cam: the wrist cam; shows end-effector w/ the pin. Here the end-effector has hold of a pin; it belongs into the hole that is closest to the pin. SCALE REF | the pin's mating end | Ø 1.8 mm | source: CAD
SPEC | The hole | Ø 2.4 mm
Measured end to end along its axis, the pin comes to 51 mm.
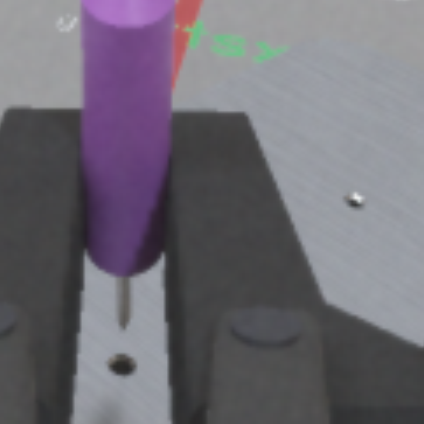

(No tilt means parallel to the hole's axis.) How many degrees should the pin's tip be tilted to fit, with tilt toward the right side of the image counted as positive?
-4°
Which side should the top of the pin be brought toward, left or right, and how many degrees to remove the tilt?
Right, 4°
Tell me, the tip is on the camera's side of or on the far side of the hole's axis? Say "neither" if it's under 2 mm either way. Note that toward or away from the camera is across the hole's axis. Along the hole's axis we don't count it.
neither
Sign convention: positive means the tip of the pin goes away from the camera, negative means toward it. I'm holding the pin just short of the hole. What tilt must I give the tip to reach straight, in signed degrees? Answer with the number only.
-17
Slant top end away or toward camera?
away
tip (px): (123, 330)
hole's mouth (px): (122, 364)
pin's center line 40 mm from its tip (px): (127, 65)
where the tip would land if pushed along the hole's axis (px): (118, 361)
